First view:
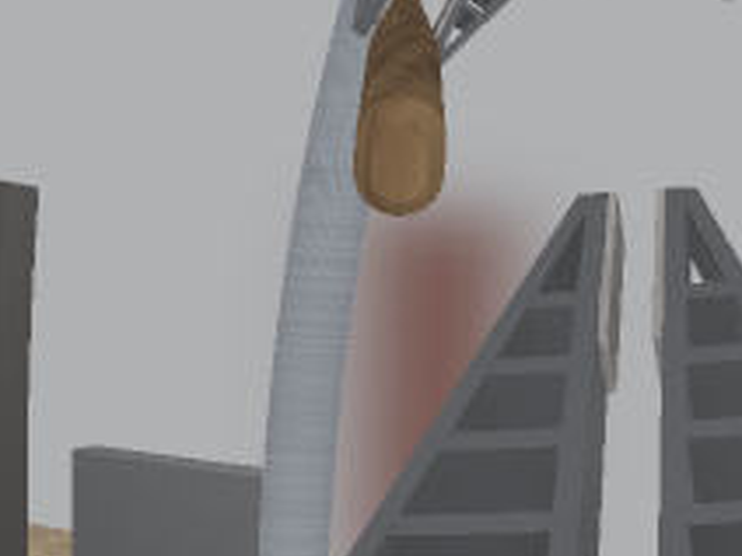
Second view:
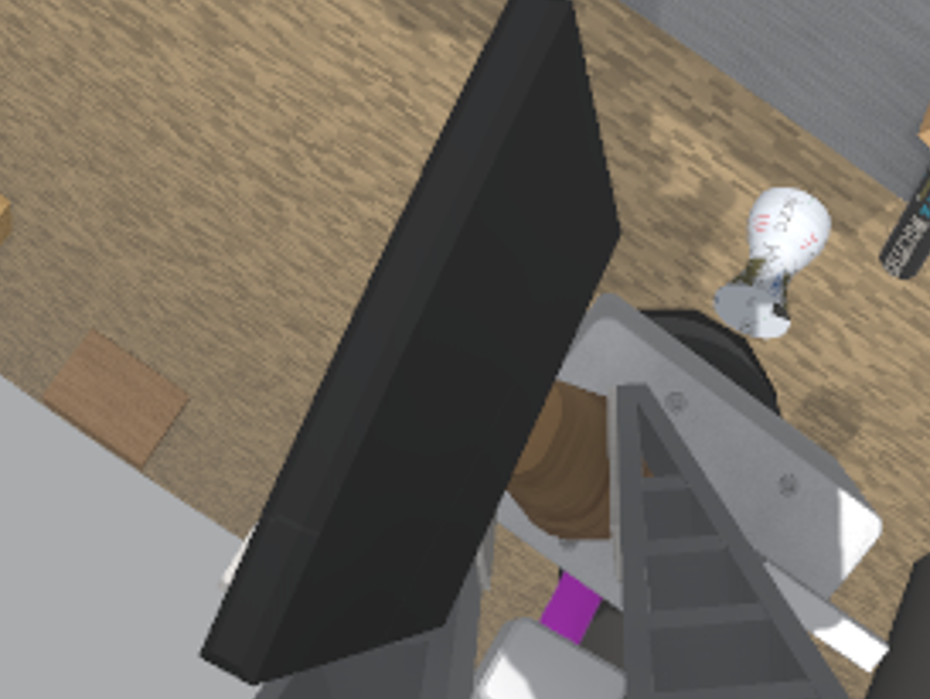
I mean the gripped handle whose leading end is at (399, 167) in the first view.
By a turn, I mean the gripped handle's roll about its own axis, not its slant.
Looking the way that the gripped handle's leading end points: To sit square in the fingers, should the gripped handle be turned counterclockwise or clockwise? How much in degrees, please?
counterclockwise, 28°

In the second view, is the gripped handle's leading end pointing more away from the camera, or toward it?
away

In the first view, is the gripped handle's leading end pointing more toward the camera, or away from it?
toward
